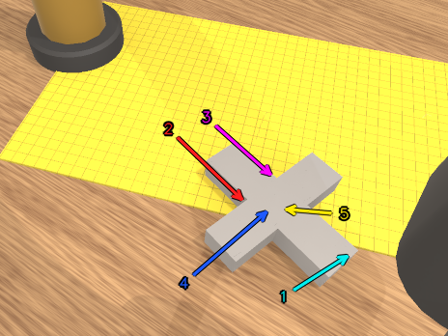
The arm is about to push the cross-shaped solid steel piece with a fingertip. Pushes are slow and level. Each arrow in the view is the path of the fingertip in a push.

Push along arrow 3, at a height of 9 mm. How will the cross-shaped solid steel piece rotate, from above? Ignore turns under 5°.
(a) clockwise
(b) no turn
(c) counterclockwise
b
